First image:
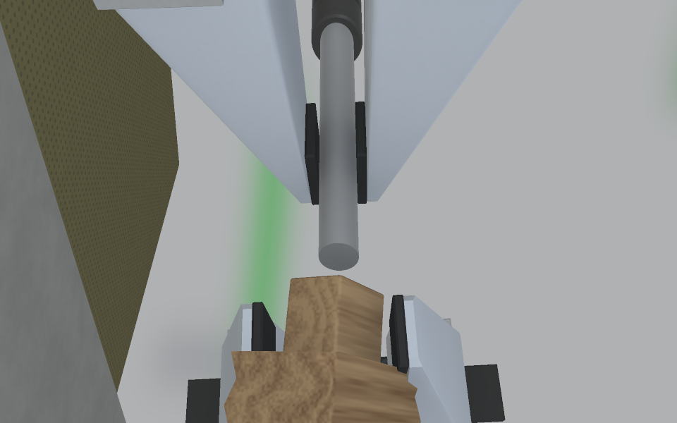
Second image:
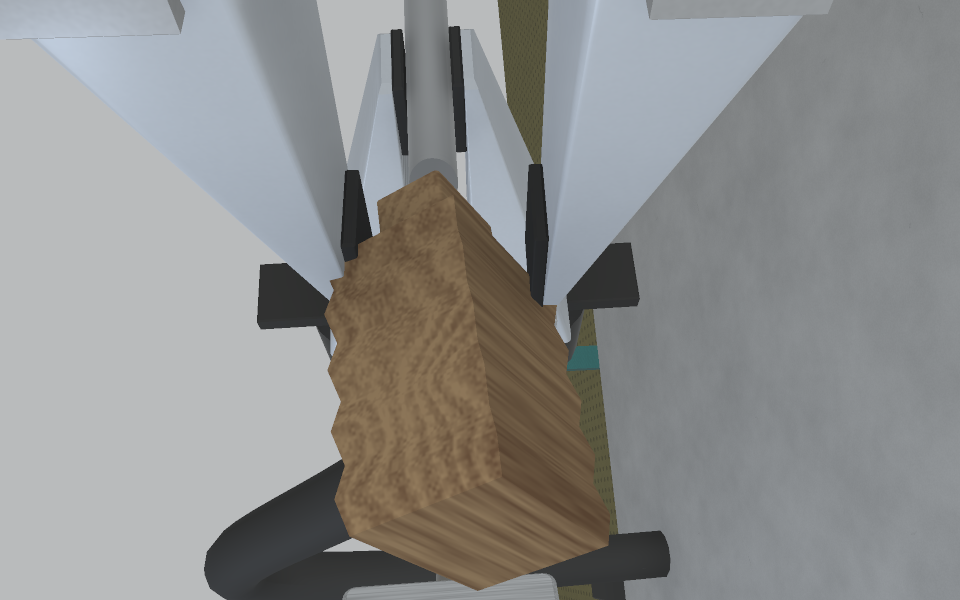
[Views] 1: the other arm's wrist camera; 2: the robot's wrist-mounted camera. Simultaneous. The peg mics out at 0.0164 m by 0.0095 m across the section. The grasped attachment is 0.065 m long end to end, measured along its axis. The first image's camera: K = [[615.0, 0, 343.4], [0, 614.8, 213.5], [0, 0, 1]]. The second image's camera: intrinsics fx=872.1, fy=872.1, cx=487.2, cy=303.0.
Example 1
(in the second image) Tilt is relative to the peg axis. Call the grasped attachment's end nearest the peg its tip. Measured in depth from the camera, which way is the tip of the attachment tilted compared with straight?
Away from the camera
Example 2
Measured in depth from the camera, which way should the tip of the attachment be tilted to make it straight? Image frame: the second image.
Toward the camera
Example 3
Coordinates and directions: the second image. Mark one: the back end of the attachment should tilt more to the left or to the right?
left
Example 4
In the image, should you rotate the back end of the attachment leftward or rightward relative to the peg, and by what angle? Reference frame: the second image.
Leftward, 5°
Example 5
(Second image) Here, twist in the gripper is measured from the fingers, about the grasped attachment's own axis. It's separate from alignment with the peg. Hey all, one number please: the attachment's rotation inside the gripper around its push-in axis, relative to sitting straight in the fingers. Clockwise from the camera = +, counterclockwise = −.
-29°
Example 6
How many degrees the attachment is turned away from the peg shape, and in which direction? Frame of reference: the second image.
28° counterclockwise
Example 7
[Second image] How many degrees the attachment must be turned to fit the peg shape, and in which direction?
28° clockwise
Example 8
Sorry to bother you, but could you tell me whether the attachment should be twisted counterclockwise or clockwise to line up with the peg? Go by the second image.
Clockwise
